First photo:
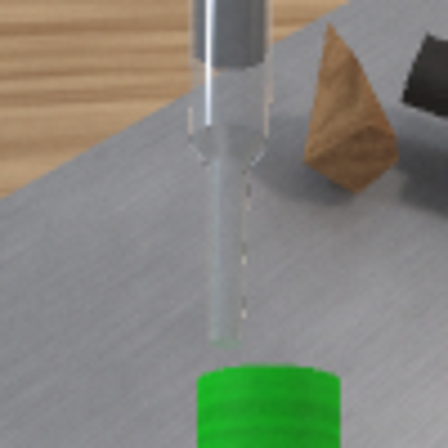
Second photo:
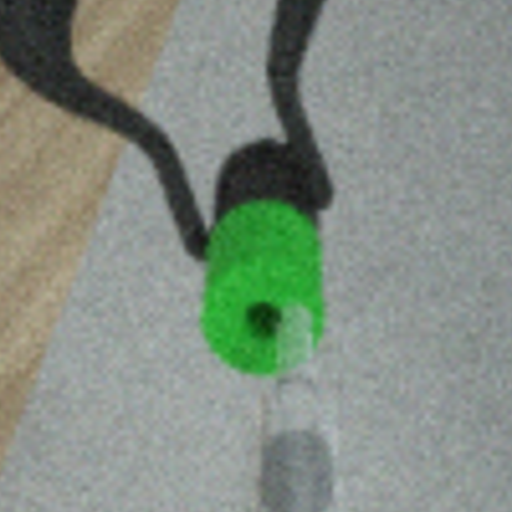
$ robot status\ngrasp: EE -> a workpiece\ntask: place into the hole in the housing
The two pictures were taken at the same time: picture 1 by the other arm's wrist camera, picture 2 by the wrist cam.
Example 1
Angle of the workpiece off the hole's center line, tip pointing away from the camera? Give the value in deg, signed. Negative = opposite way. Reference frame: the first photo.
-2.3
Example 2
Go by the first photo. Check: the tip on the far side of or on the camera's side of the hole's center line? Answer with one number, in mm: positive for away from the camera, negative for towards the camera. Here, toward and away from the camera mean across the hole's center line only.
-0.2
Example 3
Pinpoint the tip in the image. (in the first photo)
[225, 343]
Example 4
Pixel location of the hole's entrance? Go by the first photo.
[268, 383]
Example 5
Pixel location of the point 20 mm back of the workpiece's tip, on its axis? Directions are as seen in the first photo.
[228, 179]
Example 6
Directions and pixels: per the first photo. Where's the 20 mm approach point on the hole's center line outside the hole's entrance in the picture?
[268, 216]
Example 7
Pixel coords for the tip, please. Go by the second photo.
[295, 317]
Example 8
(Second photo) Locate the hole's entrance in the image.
[262, 320]
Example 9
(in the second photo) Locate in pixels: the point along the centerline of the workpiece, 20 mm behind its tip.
[296, 392]
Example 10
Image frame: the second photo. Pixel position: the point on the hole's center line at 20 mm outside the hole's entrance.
[260, 386]
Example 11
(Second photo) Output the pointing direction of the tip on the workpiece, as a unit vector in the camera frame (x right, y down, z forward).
[-0.01, -0.63, 0.78]
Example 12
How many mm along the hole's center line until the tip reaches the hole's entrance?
4.7 mm
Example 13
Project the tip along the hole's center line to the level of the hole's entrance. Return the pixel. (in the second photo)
[295, 303]
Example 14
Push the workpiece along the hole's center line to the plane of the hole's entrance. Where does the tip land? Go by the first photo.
[225, 382]
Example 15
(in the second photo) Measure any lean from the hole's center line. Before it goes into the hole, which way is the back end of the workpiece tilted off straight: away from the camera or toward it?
The back end is tilted 2.5° away from the camera.
